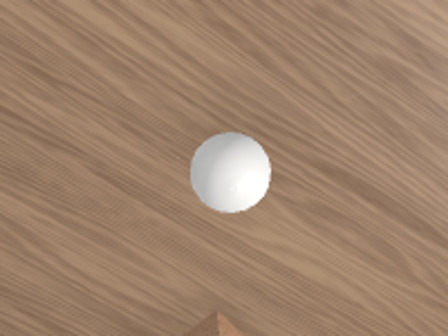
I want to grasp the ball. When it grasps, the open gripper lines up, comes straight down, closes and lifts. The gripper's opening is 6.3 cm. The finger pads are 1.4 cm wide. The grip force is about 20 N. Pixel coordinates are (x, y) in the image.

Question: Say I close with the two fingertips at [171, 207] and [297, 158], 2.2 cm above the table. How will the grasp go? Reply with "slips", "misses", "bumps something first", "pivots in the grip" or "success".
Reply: success
